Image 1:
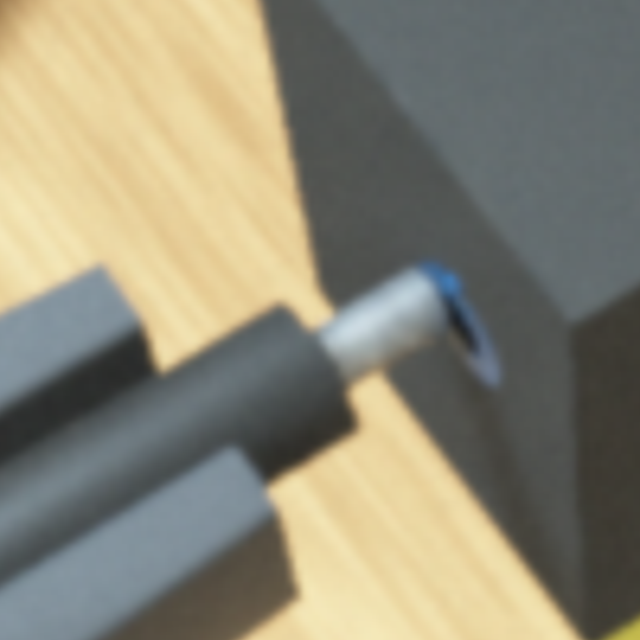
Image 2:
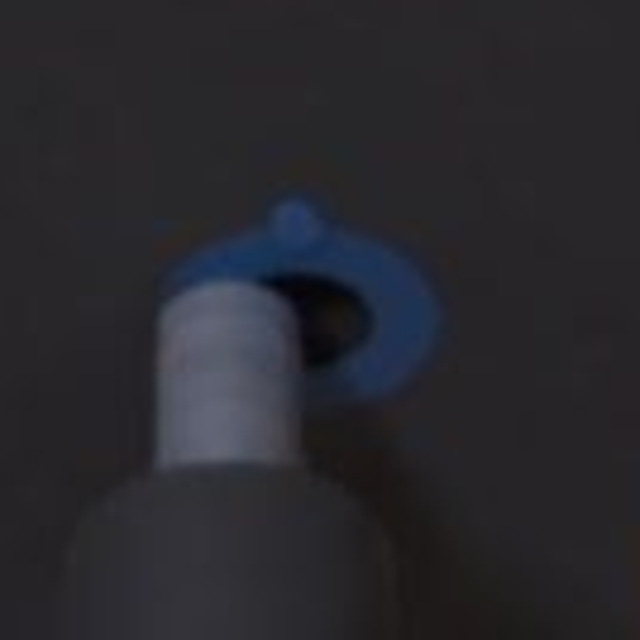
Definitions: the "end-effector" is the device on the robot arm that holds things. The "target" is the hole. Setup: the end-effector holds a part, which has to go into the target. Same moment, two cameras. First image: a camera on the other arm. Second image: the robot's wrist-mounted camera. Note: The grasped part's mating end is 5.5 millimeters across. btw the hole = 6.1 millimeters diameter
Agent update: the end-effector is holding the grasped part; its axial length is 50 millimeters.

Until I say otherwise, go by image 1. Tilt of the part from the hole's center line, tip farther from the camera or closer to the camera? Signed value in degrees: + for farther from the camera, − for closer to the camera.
0
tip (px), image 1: (438, 294)
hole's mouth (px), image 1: (460, 324)
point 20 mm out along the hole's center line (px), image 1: (241, 457)
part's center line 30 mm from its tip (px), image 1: (106, 495)
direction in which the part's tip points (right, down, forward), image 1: [0.82, -0.53, 0.21]
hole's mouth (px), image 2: (297, 321)
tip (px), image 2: (229, 312)
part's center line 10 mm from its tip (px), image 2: (229, 538)
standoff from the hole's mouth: 0 mm
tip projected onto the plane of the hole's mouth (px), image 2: (229, 309)
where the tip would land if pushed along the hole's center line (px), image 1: (440, 293)
